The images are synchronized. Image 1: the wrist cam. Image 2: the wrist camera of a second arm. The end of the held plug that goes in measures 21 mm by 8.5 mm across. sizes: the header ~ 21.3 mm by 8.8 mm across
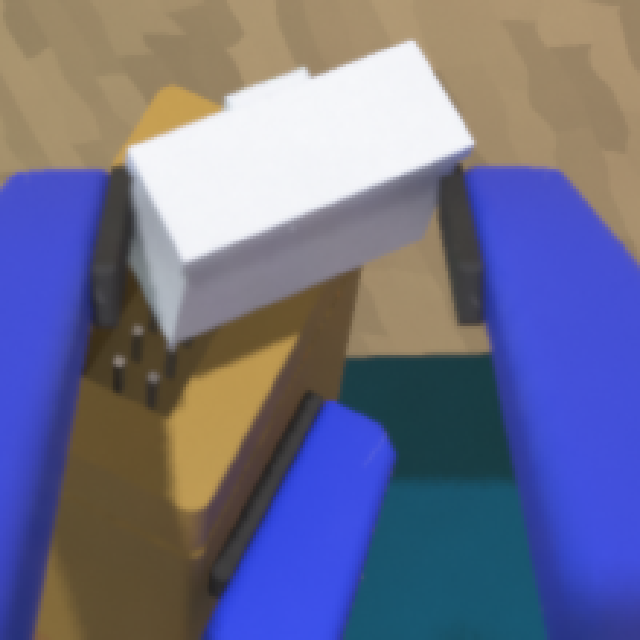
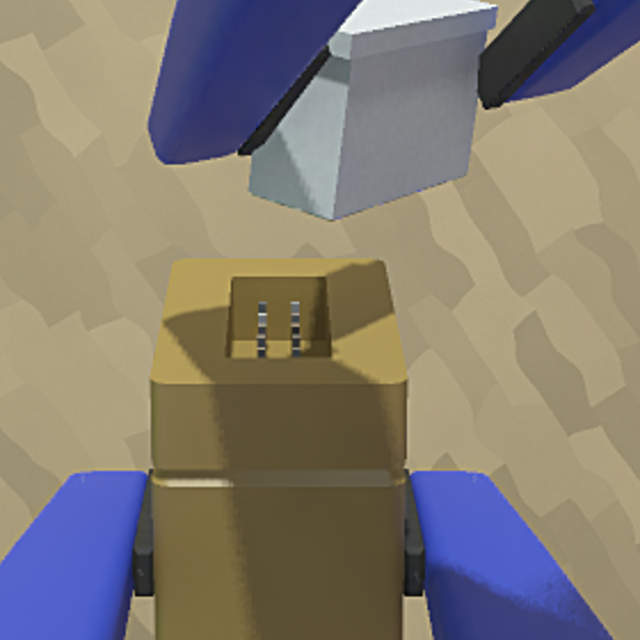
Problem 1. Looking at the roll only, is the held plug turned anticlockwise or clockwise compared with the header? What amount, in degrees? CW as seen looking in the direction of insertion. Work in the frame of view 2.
clockwise, 37°
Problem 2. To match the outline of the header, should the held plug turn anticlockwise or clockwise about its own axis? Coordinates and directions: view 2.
anticlockwise
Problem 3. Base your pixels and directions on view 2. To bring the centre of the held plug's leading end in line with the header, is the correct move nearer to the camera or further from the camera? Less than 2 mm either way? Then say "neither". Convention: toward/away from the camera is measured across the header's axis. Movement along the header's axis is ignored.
neither
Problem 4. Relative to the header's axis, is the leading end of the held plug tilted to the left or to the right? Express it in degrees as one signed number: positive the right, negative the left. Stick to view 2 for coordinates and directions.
-6
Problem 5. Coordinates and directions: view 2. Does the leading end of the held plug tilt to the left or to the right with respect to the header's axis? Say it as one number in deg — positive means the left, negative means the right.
6
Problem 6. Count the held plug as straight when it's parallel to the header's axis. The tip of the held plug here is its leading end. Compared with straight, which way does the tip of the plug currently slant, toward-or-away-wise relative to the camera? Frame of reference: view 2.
Away from the camera
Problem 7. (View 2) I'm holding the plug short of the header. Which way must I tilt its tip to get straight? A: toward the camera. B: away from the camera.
A
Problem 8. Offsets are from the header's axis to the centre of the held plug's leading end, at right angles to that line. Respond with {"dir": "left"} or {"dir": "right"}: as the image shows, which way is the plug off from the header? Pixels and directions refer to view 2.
{"dir": "right"}
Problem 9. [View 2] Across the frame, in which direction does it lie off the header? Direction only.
right
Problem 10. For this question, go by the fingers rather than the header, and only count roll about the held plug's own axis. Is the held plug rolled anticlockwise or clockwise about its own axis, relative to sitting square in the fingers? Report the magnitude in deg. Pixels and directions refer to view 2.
anticlockwise, 27°
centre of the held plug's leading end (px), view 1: (272, 243)
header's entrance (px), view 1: (182, 283)
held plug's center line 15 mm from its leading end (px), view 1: (302, 150)
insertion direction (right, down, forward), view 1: [-0.06, 0.66, 0.75]
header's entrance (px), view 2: (278, 314)
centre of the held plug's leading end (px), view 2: (361, 186)
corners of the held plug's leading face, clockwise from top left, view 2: (247, 195), (387, 153), (466, 177), (331, 223)
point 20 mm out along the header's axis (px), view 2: (278, 88)
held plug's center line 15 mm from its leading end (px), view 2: (383, 14)
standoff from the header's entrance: 11 mm
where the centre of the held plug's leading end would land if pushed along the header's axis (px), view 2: (360, 313)
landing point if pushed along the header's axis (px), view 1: (263, 318)
